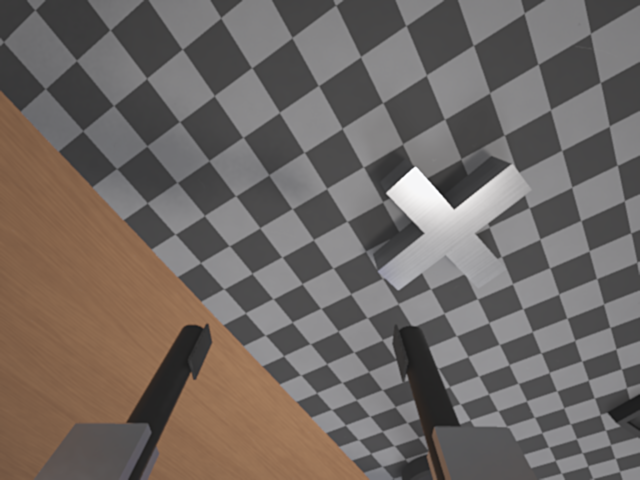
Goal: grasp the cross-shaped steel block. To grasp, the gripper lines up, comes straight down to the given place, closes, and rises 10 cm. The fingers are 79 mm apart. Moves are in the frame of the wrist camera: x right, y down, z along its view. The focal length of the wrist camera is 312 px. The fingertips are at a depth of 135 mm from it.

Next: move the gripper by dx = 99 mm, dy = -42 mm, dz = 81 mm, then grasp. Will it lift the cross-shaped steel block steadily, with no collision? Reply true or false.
false

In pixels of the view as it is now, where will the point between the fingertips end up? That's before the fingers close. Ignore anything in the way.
[450, 238]

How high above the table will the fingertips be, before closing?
33 mm
